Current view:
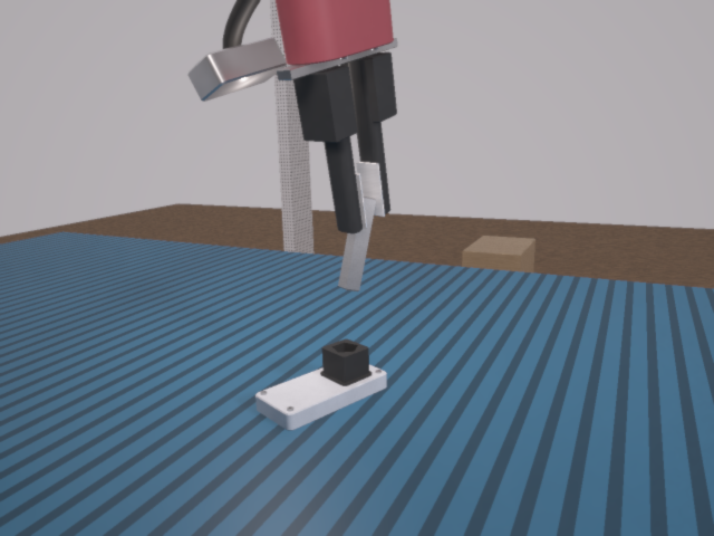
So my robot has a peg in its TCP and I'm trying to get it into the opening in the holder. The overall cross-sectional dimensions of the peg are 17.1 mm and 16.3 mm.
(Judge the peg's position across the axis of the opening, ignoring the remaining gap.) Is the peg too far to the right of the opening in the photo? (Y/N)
Y
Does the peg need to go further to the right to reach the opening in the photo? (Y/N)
N
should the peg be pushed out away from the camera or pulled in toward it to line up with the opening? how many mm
pulled in toward the camera, 5 mm
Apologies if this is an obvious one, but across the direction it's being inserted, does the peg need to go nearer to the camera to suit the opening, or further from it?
nearer
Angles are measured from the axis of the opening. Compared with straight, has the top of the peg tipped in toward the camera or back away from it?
It has tipped 9 degrees back away from the camera.
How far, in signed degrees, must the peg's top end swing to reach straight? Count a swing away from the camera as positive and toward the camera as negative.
-9°
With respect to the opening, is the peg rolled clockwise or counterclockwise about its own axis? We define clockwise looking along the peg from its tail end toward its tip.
Counterclockwise
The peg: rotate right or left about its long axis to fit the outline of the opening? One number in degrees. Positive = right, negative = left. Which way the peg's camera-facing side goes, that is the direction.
-10
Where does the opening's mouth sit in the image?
(345, 347)
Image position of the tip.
(349, 289)
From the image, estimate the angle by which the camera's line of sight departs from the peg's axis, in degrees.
83
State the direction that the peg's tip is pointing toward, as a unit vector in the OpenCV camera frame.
[-0.18, 0.98, 0.09]
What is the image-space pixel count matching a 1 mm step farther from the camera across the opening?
0.5
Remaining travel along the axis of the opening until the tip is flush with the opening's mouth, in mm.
44 mm
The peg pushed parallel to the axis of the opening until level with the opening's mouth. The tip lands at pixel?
(351, 344)
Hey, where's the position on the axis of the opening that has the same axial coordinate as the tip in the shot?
(343, 291)
